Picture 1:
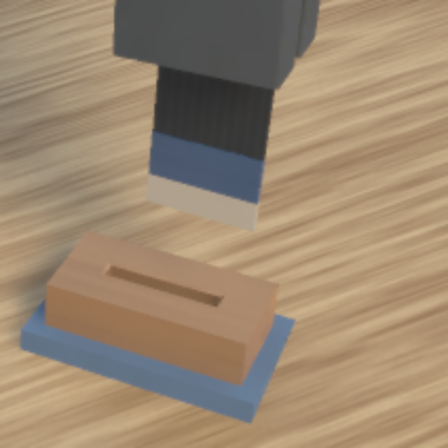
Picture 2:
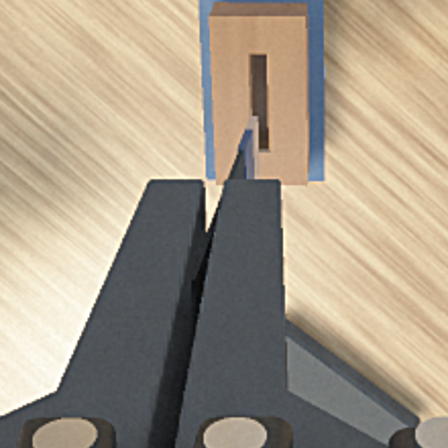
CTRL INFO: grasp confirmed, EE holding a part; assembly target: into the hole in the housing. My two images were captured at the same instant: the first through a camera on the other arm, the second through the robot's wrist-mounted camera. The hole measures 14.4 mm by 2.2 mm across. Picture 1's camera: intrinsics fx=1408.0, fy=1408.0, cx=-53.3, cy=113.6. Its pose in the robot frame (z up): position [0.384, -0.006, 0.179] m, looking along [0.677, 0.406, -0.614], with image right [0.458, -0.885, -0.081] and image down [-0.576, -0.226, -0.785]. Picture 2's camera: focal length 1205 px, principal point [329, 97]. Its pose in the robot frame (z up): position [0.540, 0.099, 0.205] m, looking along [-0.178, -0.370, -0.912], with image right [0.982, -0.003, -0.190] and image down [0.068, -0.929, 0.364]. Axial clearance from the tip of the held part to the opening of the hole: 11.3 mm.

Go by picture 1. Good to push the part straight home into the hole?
No. Tilt the part's back end 4.5° away from the camera, pivoting on its tip. Shift the part 3.7 mm left and 0.8 mm away from the camera. Then slide it straight in.
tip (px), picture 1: [200, 213]
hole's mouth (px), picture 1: [162, 283]
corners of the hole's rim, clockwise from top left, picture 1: [111, 263], [221, 295], [216, 305], [104, 272]
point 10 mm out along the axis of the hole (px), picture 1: [168, 216]
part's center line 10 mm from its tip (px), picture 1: [208, 144]
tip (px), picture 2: [255, 162]
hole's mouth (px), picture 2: [259, 103]
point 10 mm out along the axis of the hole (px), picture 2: [253, 131]
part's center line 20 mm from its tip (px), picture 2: [228, 238]
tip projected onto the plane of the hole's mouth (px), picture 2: [262, 128]
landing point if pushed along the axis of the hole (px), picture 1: [192, 291]
